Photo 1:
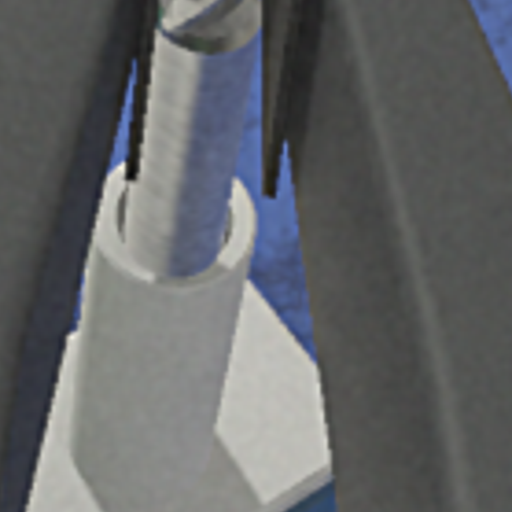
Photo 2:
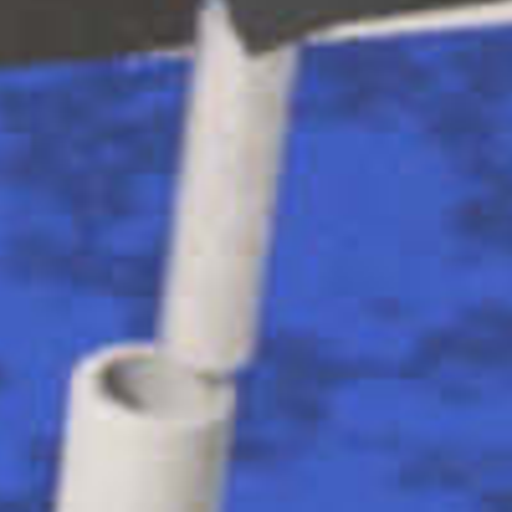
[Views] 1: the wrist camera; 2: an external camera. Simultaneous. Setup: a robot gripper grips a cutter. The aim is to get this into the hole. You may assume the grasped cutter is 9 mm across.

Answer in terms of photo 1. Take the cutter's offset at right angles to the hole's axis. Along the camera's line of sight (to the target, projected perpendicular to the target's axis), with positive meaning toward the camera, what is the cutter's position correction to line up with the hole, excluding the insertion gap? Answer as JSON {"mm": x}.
{"mm": -4}
